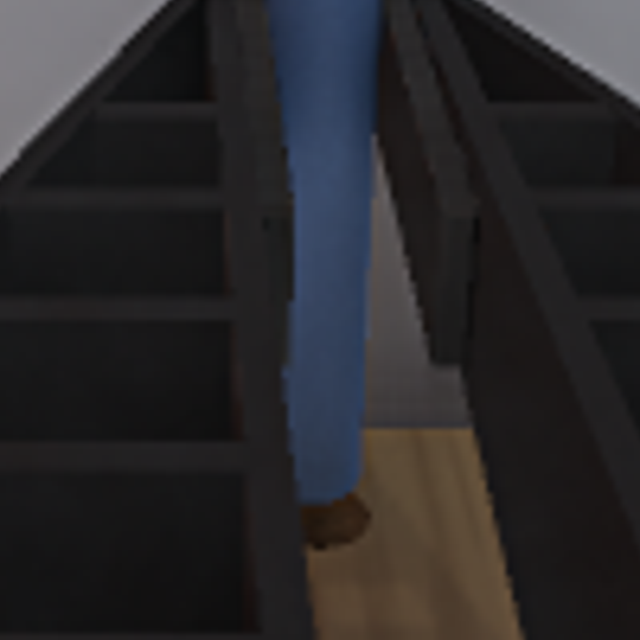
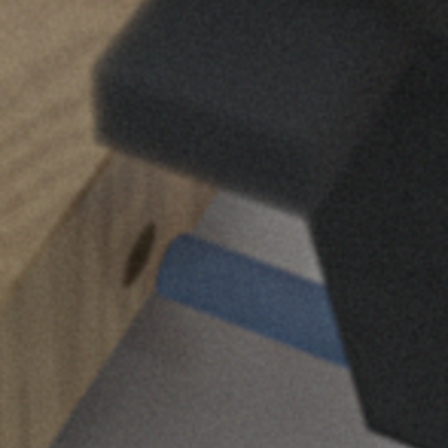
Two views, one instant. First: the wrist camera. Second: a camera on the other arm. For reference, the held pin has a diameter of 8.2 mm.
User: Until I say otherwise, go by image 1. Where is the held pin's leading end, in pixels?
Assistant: (307, 474)

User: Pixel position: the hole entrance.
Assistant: (315, 514)

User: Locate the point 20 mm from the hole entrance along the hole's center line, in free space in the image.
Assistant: (322, 287)

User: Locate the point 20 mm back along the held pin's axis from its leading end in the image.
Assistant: (314, 251)

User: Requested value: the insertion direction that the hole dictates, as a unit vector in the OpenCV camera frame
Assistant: [0.00, 0.96, 0.29]

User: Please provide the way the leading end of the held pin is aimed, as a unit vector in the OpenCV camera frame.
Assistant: [0.00, 0.94, 0.33]

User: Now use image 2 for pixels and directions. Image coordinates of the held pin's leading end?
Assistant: (169, 262)

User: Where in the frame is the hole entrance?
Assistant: (139, 255)

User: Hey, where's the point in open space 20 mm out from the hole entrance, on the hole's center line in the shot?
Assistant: (291, 319)

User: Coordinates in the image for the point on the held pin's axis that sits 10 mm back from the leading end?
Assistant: (245, 291)

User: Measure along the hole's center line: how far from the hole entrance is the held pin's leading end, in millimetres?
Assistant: 3.7 mm

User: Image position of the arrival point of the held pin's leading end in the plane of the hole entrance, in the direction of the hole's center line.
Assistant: (142, 251)

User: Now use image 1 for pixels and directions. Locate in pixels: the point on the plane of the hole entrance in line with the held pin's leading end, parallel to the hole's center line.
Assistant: (306, 514)

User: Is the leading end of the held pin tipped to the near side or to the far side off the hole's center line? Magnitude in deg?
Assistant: 3° to the far side

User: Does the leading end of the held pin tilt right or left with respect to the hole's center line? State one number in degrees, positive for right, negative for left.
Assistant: 0

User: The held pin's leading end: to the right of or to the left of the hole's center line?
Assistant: Left
